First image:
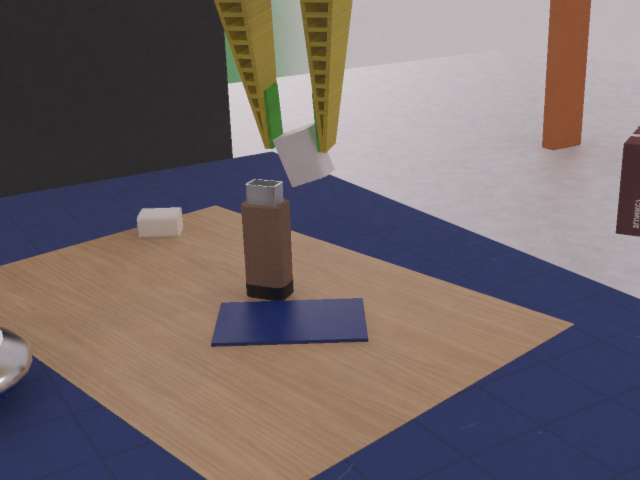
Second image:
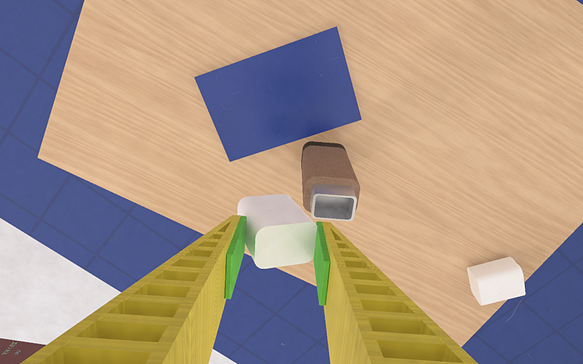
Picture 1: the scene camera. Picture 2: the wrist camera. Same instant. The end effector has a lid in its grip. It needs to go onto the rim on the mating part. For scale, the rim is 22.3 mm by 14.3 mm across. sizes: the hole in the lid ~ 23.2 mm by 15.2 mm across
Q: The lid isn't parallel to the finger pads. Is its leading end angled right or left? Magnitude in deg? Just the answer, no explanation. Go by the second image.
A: 21 deg left

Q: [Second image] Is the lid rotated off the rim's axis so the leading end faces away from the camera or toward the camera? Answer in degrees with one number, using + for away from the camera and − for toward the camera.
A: 1

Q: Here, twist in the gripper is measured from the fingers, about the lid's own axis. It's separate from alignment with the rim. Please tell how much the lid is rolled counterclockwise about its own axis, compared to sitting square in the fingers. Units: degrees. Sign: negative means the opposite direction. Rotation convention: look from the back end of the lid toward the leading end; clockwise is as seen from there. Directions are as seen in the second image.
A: 1

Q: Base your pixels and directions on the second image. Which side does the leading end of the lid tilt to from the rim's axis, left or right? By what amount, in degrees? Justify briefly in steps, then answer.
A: Leading end at (264, 213)
30 mm back along its center line: (284, 241)
If it were straight, that would be at (259, 245)
The difference has a component of 25.1 px right
At about 2.34 px/mm, that's 25.1 / 2.34 = 10.7 mm
Its back end leans asin(10.7 / 30) = 21° that way, so its leading end points left
Final answer: 21 deg left
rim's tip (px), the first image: (264, 183)
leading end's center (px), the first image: (313, 178)
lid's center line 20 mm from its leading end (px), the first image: (301, 150)
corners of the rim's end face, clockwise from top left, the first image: (244, 184), (254, 179), (283, 181), (274, 187)
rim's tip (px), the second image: (333, 207)
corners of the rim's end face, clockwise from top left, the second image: (313, 193), (357, 196), (353, 221), (310, 218)
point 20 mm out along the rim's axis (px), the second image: (337, 227)
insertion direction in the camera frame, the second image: [0.01, -0.38, 0.92]
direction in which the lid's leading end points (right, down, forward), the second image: [-0.35, -0.33, 0.88]
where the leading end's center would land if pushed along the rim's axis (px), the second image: (265, 208)
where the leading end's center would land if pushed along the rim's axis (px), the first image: (313, 185)

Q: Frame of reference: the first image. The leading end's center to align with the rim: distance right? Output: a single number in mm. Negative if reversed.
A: -33.0

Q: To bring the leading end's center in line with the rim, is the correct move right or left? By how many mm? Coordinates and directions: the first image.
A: 33.0 mm left

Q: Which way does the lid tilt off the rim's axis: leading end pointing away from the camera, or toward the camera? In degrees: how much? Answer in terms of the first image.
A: 6 deg toward
